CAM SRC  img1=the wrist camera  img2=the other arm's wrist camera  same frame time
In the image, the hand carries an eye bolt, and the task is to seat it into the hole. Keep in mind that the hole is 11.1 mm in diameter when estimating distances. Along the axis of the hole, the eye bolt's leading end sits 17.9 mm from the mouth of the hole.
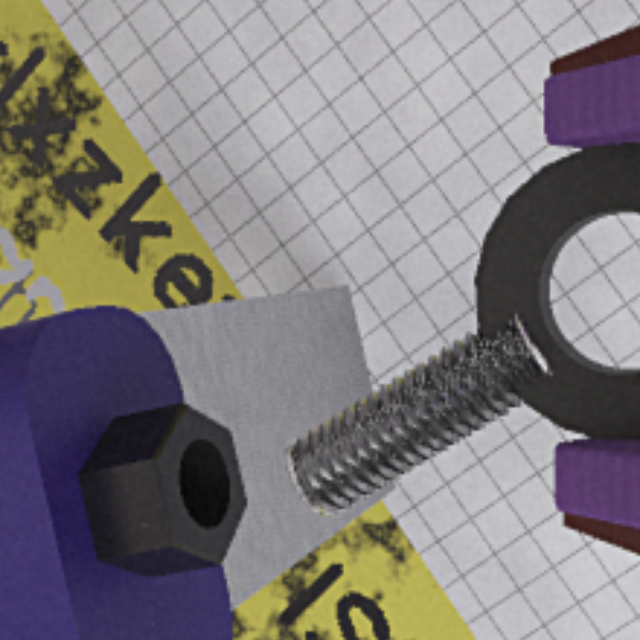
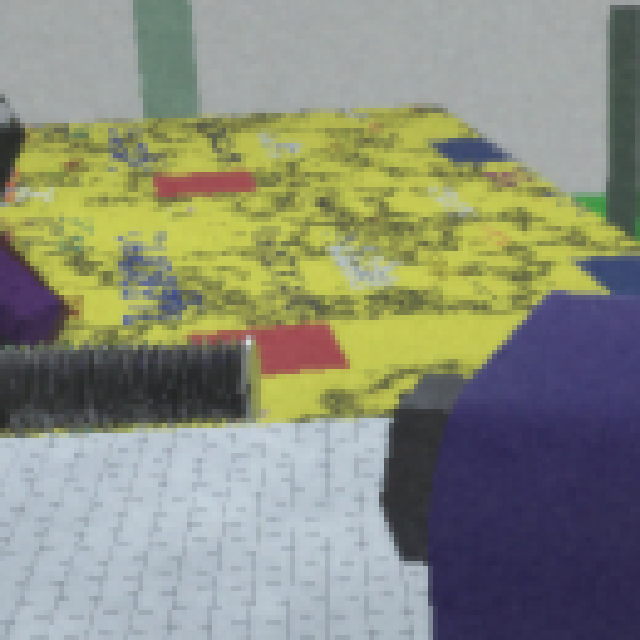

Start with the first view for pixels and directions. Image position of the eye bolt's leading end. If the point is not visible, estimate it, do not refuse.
x=312, y=478
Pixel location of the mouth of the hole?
x=205, y=483
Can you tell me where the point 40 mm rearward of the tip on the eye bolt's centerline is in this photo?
x=617, y=294
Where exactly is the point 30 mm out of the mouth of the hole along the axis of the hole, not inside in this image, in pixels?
x=432, y=437
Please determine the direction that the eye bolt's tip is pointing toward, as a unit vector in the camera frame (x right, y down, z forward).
[-0.84, 0.52, 0.18]
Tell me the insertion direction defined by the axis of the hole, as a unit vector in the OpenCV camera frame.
[-0.95, 0.22, 0.21]
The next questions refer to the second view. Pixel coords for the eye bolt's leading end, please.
x=255, y=380
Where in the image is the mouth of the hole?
x=411, y=465
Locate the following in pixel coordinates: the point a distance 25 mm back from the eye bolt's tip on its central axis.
x=22, y=389
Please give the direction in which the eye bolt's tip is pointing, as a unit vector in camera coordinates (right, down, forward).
[1.00, -0.04, 0.06]
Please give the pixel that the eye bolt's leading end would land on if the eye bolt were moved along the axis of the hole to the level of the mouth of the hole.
x=411, y=394
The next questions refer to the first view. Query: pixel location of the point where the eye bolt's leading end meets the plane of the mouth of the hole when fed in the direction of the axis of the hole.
x=171, y=506
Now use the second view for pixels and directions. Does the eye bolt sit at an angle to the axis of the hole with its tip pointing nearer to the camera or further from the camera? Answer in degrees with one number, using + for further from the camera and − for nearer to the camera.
17
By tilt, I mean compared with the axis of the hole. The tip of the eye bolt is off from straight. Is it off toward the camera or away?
away
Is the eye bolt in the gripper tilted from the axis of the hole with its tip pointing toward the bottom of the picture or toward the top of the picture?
up
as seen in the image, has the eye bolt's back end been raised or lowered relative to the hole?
it's been lowered.
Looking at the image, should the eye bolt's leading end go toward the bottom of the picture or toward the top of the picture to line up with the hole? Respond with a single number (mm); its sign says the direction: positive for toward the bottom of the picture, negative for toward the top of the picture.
8
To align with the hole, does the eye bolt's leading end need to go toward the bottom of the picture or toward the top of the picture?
down
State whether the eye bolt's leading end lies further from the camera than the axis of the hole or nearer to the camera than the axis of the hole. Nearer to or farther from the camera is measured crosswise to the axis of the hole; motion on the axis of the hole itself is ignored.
nearer
